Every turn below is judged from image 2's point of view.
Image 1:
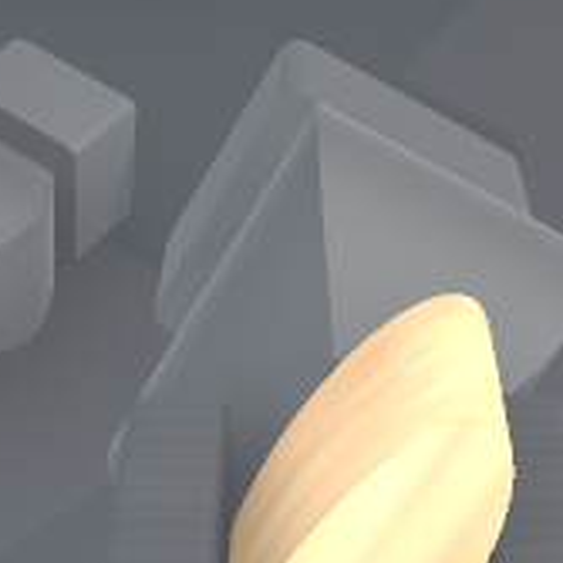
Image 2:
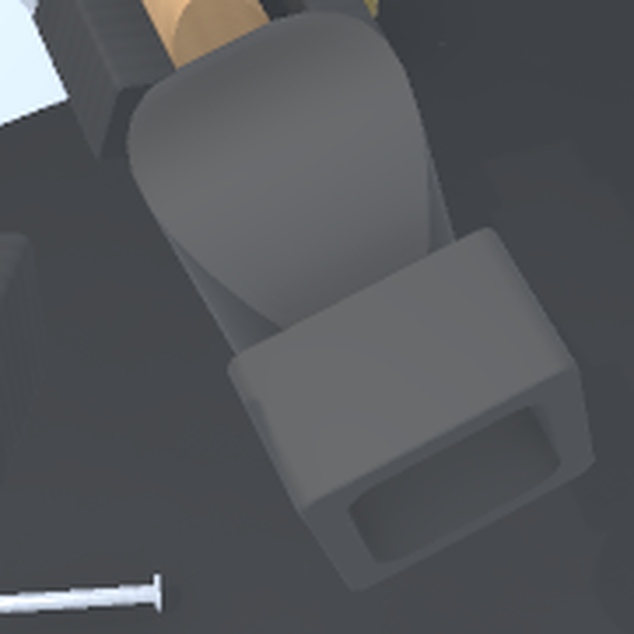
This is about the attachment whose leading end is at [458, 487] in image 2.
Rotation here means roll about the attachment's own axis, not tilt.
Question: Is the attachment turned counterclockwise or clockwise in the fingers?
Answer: Counterclockwise

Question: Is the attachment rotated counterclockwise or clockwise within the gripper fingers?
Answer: Counterclockwise
